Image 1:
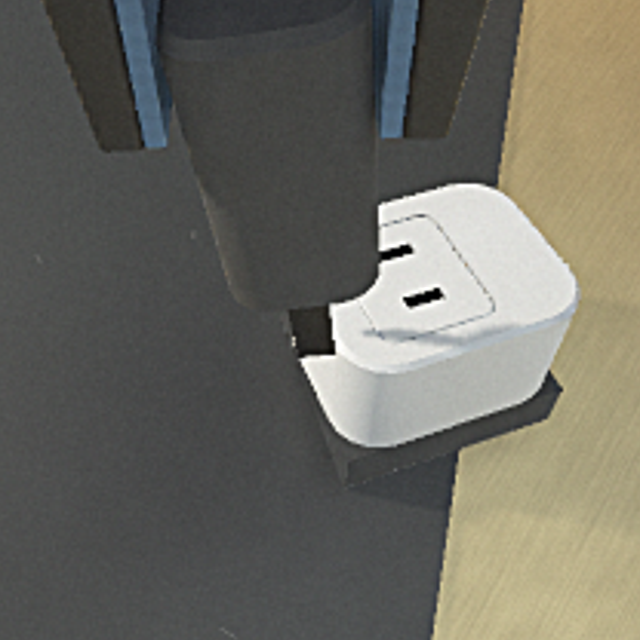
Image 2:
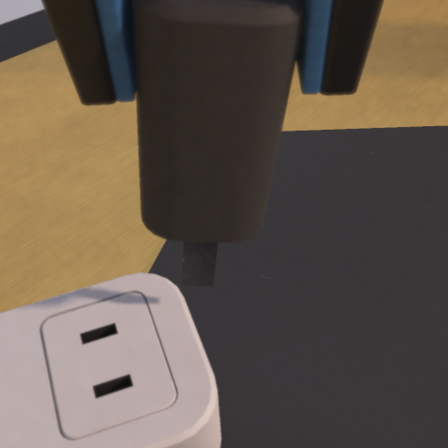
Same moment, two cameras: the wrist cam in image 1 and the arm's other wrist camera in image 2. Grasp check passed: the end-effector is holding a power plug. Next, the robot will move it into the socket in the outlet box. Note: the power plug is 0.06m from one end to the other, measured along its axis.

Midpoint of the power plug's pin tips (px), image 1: (314, 323)
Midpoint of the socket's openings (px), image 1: (409, 274)
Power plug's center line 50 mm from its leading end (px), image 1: (271, 58)
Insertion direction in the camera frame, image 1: [0.04, 0.59, 0.80]
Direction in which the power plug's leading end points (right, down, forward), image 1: [0.15, 0.56, 0.82]
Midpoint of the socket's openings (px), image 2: (105, 359)
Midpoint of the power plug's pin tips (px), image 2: (197, 260)
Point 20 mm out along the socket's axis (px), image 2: (83, 305)
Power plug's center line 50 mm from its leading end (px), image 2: (214, 35)
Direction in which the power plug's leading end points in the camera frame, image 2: [-0.07, 0.62, 0.78]
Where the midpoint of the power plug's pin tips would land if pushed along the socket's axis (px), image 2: (199, 283)
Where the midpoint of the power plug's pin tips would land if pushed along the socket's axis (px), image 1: (314, 353)

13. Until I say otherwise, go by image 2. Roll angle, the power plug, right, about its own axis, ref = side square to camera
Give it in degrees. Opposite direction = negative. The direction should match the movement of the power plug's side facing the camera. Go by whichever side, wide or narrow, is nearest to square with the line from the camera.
3

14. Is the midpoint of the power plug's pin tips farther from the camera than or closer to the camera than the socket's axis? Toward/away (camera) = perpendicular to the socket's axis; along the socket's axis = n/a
Farther

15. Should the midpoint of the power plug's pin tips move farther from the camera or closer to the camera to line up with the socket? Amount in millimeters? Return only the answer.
Closer, 13 mm

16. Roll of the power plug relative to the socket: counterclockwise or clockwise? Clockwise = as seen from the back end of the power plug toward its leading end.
Clockwise

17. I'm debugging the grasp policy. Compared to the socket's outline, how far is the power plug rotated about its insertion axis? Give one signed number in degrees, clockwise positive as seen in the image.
19°

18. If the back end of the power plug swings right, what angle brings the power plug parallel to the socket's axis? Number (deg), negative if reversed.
-7

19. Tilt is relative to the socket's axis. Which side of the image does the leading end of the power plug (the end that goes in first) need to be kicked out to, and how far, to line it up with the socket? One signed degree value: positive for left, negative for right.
-7°

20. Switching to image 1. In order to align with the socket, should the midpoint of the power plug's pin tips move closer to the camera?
No

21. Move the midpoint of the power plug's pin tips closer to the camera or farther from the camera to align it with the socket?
Farther
